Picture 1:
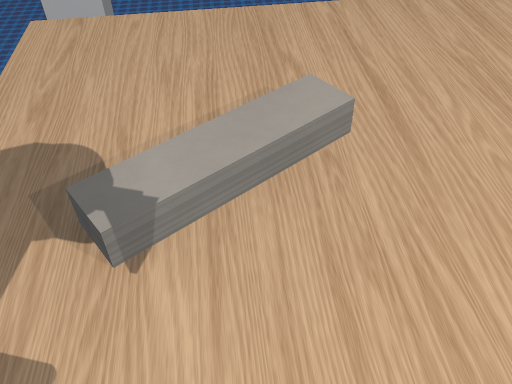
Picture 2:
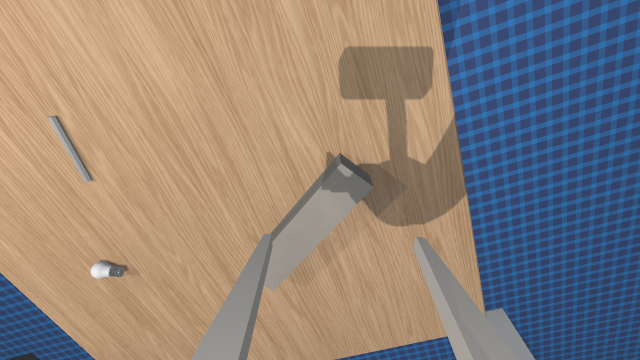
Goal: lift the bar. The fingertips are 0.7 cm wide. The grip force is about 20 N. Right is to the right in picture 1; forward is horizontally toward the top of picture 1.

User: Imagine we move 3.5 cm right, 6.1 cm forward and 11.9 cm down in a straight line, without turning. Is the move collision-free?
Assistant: Yes
